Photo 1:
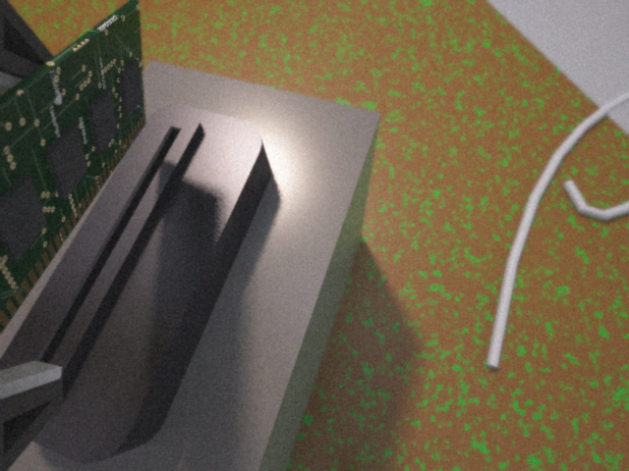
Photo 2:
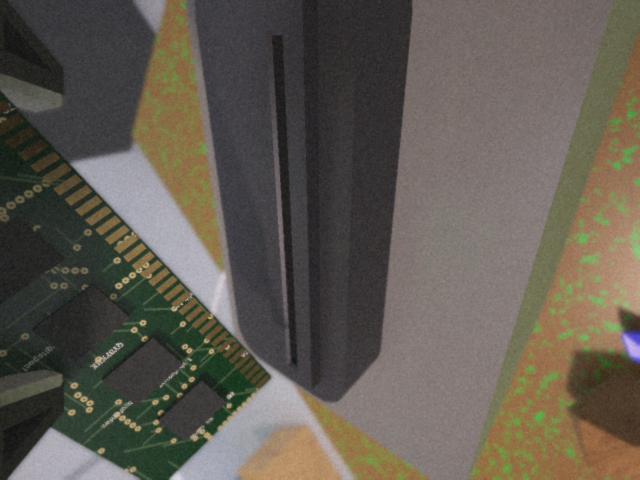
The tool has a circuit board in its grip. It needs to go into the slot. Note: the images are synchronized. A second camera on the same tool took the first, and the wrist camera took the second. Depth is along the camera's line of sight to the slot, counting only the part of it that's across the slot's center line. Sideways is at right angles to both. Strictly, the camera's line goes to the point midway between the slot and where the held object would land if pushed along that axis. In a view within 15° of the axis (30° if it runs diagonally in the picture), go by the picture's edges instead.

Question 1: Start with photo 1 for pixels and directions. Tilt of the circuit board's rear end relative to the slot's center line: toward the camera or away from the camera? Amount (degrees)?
toward, 9°
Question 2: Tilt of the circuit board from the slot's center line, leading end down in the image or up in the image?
down
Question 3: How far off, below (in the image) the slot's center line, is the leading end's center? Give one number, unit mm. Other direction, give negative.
0.0
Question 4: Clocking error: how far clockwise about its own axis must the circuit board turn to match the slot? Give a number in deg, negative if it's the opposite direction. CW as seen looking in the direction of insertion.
+14
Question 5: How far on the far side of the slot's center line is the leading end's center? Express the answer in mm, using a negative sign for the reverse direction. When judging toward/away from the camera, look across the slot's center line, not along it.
-8.2
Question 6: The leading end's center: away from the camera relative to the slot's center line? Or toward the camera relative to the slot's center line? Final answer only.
toward
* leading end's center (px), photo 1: [77, 216]
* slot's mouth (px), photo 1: [113, 237]
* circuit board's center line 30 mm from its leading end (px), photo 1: [39, 77]
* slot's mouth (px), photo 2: [285, 237]
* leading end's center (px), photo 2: [163, 261]
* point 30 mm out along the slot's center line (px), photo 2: [148, 306]
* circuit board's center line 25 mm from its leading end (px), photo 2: [30, 365]
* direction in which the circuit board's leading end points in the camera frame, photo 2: [0.72, -0.64, 0.28]
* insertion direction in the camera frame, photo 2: [0.63, -0.36, 0.69]
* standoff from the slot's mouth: 22.6 mm
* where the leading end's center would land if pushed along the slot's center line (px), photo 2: [258, 220]
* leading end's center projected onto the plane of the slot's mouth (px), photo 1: [136, 251]
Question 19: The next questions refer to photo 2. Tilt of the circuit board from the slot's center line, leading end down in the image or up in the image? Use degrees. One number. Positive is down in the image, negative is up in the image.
-14
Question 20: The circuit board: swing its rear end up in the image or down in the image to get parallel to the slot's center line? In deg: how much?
up, 14°
